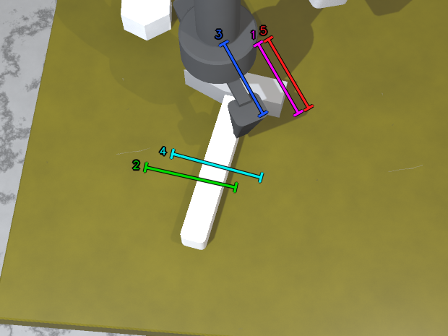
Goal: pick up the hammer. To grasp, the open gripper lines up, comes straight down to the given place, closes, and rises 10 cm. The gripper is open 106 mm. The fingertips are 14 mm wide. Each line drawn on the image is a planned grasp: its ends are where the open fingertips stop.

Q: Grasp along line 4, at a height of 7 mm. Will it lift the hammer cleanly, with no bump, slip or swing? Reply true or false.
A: false
